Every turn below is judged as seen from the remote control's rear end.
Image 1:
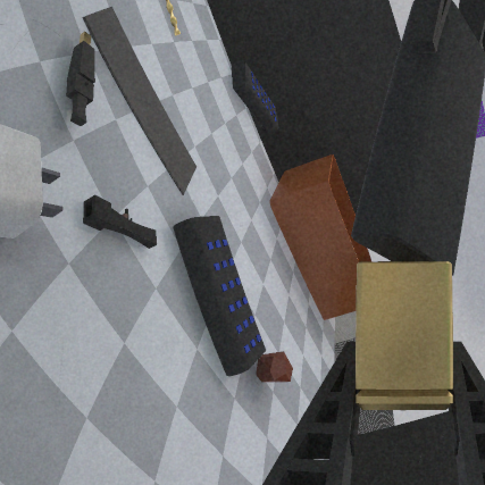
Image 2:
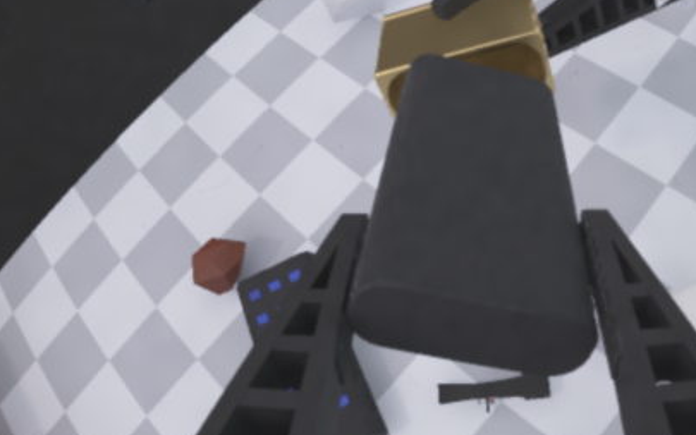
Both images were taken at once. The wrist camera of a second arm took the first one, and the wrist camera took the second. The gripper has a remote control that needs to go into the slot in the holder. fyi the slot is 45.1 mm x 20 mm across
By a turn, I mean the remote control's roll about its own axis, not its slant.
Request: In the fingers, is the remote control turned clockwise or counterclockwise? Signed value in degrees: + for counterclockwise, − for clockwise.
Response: -15
